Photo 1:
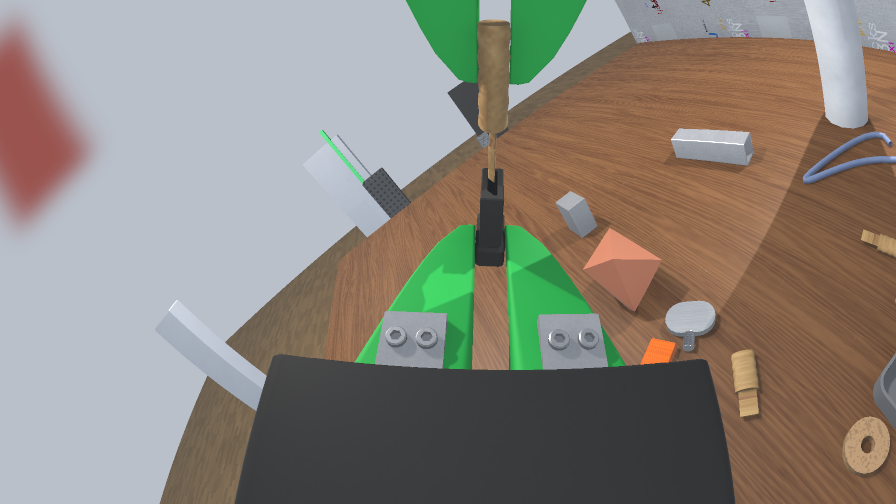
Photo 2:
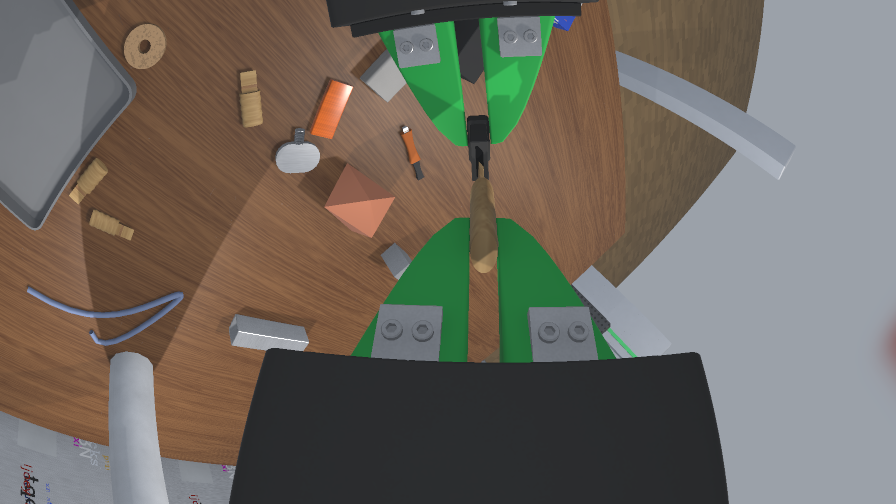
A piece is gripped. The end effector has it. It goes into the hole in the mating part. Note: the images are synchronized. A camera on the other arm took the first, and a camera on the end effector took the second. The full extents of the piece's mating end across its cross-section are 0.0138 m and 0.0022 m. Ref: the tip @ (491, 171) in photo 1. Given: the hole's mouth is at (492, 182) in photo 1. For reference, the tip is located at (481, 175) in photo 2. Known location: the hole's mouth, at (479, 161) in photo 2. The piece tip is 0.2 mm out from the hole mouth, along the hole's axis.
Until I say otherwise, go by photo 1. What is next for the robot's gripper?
Shift the piece 6.4 mm towards the camera. Then guide it straight in.

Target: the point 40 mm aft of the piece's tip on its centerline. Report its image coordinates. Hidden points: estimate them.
(494, 54)

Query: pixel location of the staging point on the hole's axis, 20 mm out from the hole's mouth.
(494, 125)

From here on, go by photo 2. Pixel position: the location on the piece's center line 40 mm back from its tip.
(483, 234)

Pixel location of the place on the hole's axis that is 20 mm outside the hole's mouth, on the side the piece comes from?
(480, 186)

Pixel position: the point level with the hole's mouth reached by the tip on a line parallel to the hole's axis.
(481, 175)

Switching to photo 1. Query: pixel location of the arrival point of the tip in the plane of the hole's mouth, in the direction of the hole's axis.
(491, 172)

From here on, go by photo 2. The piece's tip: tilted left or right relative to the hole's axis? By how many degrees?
0 deg
